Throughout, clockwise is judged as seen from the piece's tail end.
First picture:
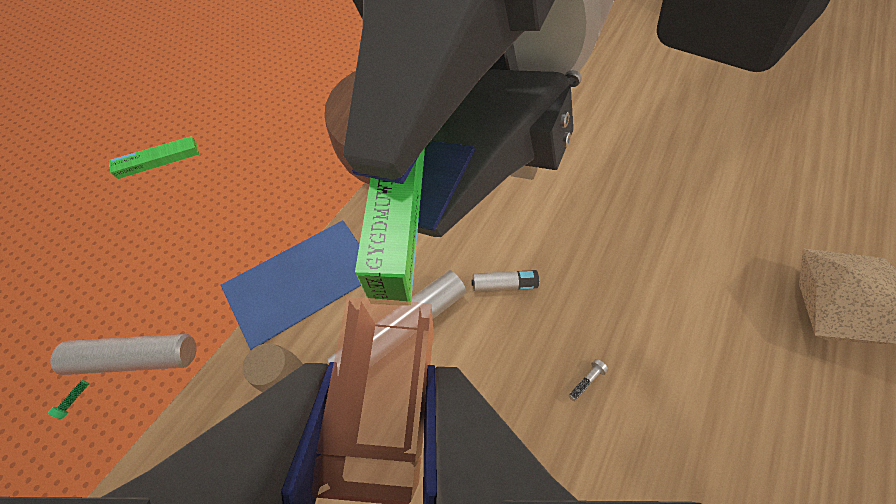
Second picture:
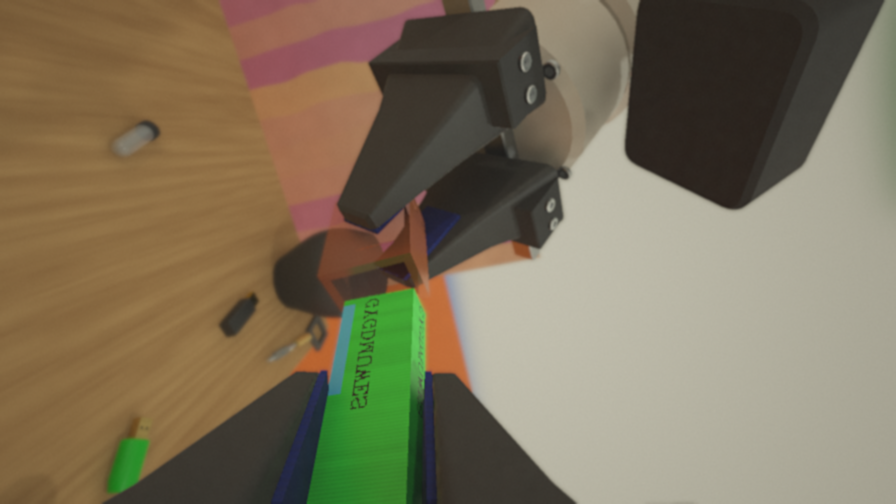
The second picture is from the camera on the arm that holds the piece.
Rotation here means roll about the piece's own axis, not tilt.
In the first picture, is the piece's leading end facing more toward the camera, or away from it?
toward

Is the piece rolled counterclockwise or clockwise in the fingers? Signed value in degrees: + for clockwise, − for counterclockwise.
-19

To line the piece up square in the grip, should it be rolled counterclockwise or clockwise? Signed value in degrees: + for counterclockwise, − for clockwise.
-19
